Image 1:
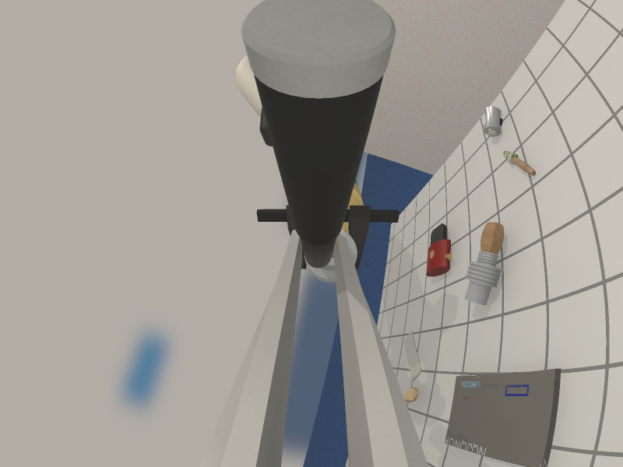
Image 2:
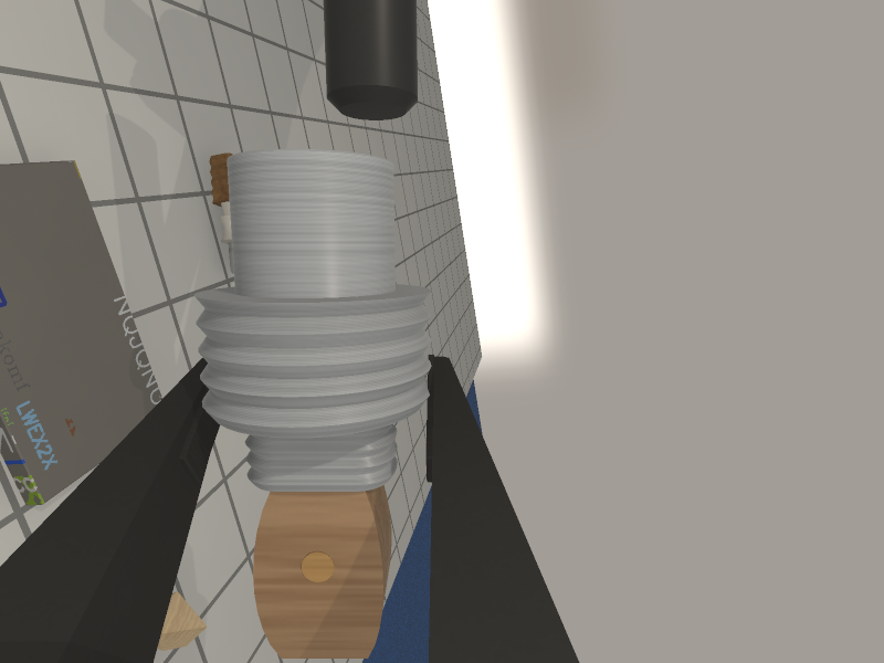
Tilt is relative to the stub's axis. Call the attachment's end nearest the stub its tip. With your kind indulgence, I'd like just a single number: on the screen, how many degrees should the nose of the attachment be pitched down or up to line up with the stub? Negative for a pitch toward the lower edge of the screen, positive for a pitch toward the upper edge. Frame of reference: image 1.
-2°
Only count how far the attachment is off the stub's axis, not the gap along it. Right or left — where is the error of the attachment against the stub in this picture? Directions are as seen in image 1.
Right
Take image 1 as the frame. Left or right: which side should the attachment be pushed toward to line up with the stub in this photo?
left
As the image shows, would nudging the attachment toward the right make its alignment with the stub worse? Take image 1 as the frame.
Yes
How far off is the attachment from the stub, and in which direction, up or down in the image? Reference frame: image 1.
8.4 mm up
